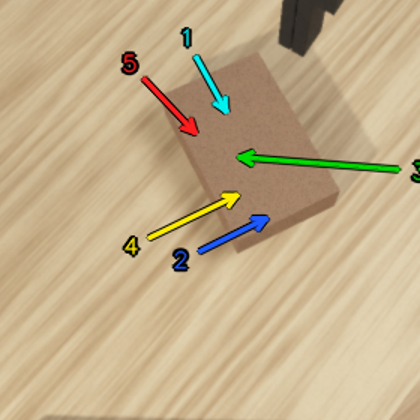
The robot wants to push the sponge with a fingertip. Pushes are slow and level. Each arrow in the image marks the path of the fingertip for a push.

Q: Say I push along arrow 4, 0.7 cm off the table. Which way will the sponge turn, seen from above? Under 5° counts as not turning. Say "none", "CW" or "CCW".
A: CCW
